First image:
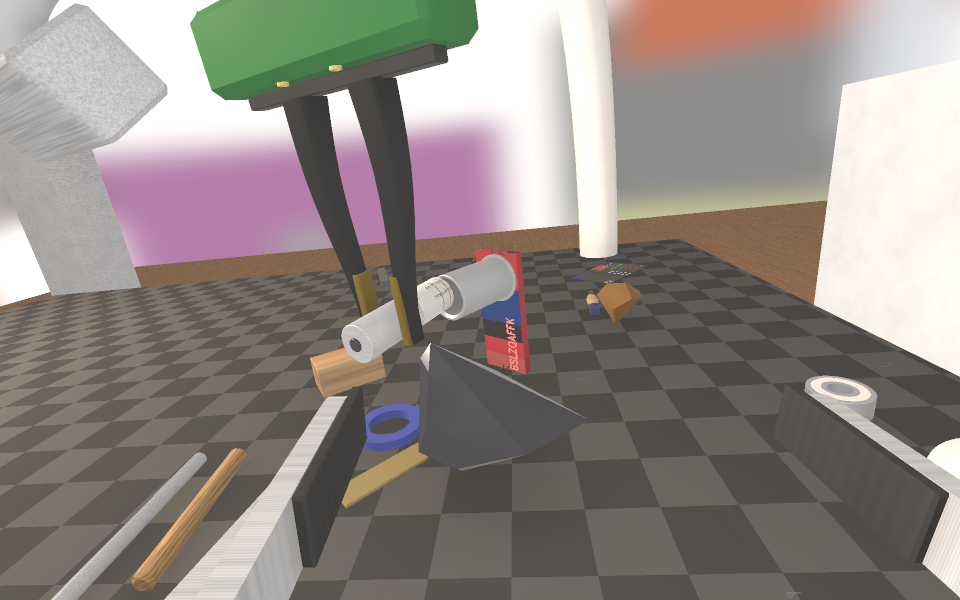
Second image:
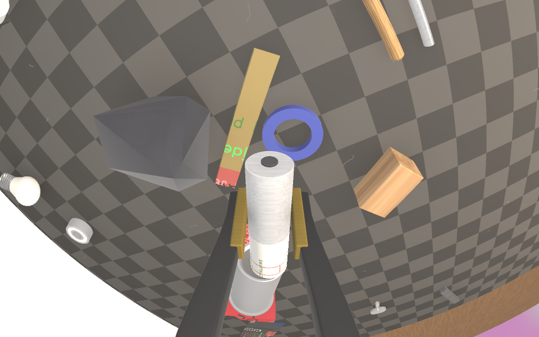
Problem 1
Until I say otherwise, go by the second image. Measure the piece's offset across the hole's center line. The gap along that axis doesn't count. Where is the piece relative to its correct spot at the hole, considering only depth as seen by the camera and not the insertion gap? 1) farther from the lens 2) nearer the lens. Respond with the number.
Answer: 2

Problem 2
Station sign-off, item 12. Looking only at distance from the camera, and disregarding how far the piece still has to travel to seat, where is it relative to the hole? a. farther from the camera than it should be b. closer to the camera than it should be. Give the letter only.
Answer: b

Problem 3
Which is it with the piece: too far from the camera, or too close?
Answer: Too close to the camera, 2.3 mm.

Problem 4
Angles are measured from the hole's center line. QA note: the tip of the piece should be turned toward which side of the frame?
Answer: Left

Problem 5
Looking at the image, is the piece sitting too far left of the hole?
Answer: No

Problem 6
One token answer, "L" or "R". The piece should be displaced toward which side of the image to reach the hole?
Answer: L
